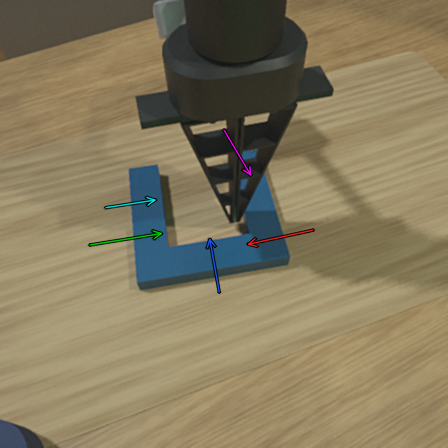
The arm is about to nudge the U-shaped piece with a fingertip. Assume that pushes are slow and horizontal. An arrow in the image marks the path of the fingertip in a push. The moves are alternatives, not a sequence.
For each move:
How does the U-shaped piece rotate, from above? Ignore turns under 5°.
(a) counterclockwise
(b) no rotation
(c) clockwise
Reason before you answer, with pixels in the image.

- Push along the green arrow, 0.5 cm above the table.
Center of mass: (205, 223)
Path: (89, 245) to (161, 233)
Looking along the push, its line passes 0.1 cm right of the center of mass.
That leaves almost no lever to turn it.
Answer: b

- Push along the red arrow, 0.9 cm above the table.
Center of mass: (205, 223)
Path: (313, 230) to (248, 244)
Looking along the push, its line passes 2.9 cm left of the center of mass.
Pushing on the left turns it clockwise.
Answer: c
